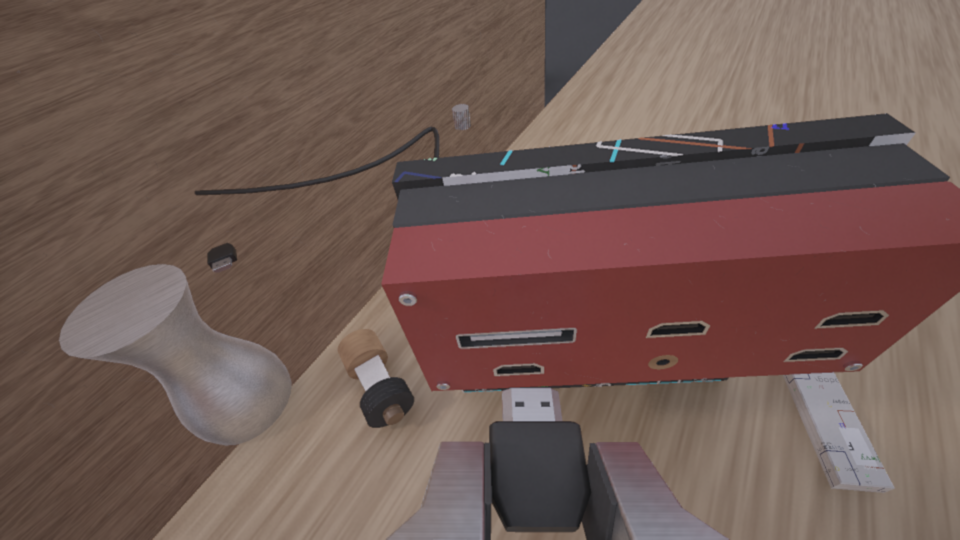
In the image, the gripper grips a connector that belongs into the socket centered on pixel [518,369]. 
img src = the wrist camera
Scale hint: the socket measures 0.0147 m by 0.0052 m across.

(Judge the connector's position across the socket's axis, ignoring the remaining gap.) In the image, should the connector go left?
Yes
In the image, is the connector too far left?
No
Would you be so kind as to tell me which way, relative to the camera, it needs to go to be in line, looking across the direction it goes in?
Away from the camera
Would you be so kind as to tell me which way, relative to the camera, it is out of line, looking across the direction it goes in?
Toward the camera
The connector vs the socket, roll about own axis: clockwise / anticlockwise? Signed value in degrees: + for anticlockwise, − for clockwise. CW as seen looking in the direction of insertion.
-7
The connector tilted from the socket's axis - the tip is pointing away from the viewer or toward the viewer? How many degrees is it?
0°
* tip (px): (530, 391)
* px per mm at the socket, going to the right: 3.0
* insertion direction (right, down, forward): [0.01, -0.74, 0.67]
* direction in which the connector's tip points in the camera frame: [0.01, -0.74, 0.67]
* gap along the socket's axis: 19.1 mm
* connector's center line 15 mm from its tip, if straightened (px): (535, 454)
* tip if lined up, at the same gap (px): (522, 428)
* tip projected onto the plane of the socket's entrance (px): (524, 327)
